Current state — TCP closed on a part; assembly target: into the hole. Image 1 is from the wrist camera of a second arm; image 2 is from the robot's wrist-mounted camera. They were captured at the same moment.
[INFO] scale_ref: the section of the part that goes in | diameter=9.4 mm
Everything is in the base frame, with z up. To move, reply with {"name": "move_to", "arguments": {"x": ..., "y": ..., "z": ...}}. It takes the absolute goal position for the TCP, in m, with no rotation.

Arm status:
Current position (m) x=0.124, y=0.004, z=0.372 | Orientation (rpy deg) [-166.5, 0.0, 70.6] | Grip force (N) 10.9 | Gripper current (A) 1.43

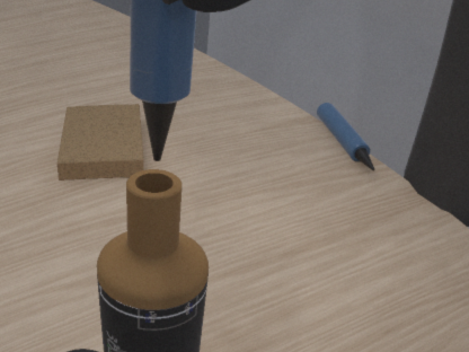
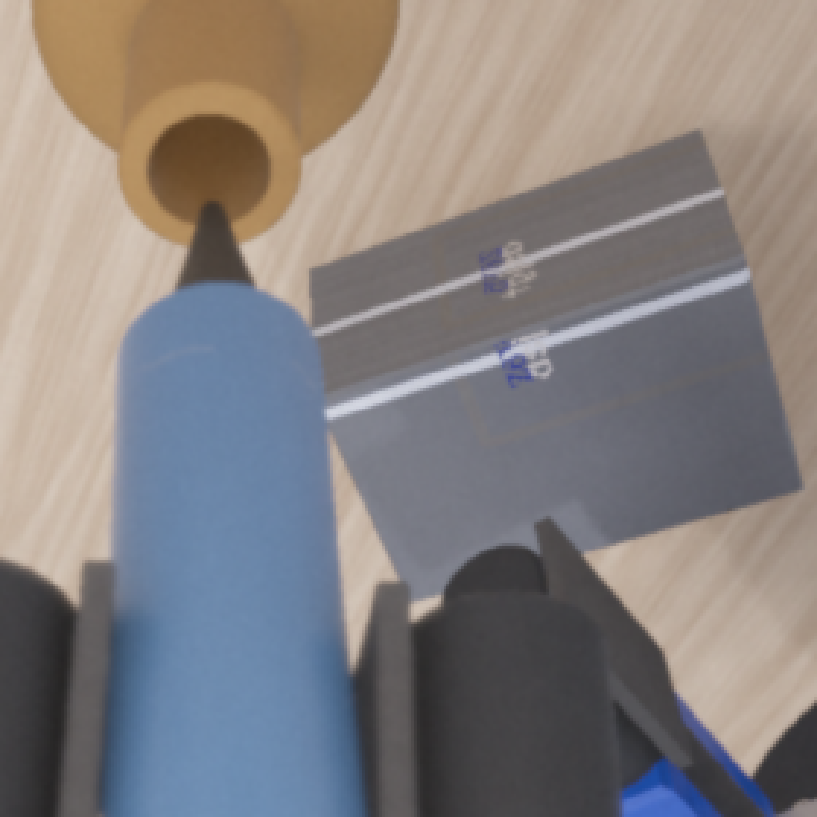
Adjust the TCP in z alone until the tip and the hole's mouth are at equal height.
{"name": "move_to", "arguments": {"x": 0.124, "y": 0.004, "z": 0.365}}
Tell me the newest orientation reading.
[-166.5, 0.0, 70.6]
